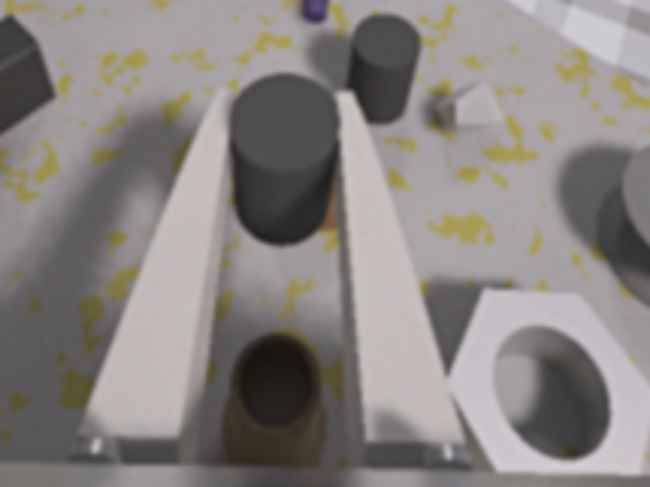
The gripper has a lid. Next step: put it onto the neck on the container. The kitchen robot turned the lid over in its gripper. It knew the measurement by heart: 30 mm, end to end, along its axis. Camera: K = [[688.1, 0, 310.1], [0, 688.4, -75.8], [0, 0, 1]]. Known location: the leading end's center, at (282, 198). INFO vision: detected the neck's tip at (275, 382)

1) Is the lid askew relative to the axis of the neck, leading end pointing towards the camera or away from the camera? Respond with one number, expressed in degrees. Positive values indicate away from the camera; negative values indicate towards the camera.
0
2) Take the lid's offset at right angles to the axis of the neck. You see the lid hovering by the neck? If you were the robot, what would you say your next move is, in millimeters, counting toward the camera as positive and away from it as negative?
+33.0 mm
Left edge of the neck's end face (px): (229, 381)
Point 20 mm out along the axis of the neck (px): (277, 343)
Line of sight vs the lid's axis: 27 degrees
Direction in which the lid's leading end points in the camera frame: [-0.05, 0.75, 0.67]
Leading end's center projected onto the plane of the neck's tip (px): (282, 199)
